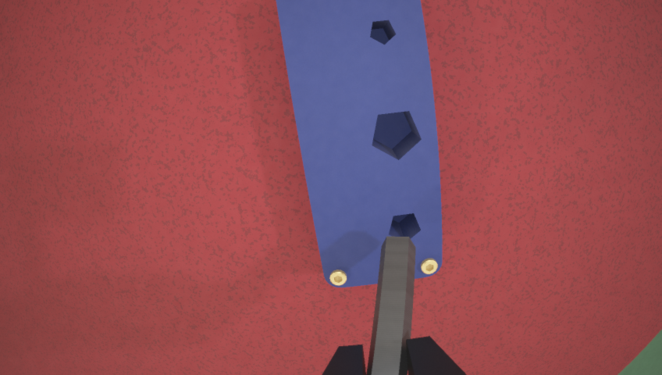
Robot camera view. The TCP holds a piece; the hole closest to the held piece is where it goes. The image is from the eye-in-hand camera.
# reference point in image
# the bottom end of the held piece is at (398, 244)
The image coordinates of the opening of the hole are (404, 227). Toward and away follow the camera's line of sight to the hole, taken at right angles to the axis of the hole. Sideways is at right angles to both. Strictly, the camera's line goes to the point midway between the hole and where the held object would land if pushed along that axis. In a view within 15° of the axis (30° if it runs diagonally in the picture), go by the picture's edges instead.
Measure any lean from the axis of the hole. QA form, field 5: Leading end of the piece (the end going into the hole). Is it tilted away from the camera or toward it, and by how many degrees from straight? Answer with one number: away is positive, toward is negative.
-29.6°
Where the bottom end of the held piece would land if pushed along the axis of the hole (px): (394, 230)
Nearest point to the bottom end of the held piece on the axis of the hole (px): (409, 241)
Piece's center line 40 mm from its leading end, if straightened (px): (419, 323)
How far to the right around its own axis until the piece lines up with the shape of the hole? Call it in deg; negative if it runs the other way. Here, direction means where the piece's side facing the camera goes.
-0.4
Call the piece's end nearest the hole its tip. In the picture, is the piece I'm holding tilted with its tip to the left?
No
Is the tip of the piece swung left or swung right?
It's swung right.
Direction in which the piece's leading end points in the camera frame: [0.16, -0.78, 0.61]
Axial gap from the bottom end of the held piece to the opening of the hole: 10.9 mm
